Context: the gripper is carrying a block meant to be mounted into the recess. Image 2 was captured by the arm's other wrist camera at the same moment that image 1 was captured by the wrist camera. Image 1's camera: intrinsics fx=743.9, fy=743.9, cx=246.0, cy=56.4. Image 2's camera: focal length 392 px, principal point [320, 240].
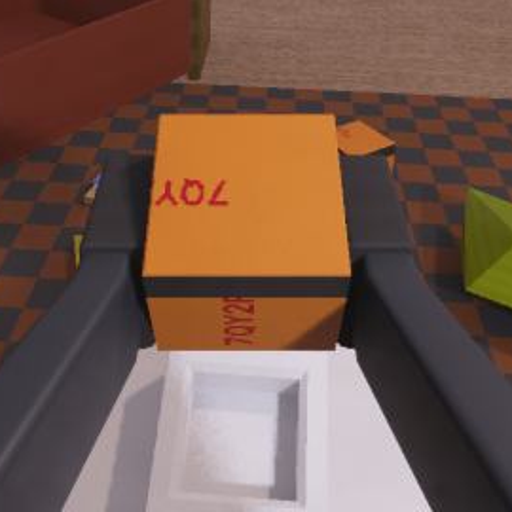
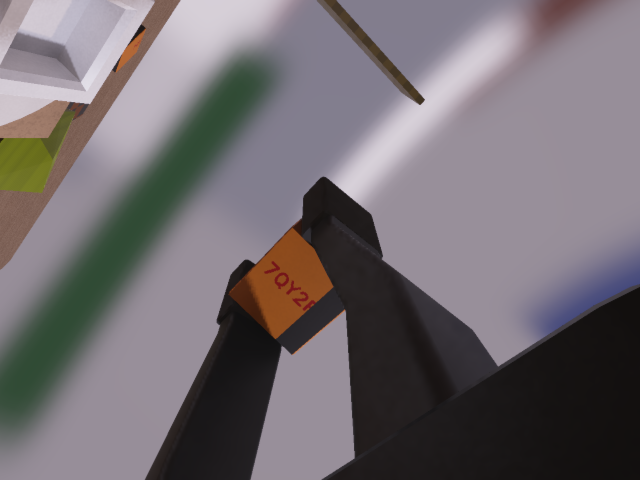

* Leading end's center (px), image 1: [246, 270]
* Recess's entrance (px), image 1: [241, 430]
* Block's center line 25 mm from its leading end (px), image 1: [246, 190]
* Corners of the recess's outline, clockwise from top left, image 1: [192, 368], [300, 376], [297, 499], [177, 489]
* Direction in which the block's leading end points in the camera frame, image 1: [0.00, 0.70, 0.72]
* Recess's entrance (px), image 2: [72, 40]
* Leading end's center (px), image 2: [275, 245]
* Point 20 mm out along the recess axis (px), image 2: [121, 88]
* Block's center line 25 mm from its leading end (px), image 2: [333, 301]
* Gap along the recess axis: 86.6 mm
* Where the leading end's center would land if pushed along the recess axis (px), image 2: [68, 43]
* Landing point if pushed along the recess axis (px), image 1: [246, 433]

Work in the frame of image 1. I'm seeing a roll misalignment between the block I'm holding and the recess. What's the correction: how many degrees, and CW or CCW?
4° CW

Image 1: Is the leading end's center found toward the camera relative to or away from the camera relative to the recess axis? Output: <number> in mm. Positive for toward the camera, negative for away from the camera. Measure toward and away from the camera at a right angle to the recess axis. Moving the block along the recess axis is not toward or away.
0.8

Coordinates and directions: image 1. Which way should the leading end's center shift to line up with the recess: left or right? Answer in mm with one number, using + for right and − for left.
-1.2

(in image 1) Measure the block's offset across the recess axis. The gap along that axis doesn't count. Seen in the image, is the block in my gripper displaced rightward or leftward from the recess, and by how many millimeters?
Rightward, 1.2 mm
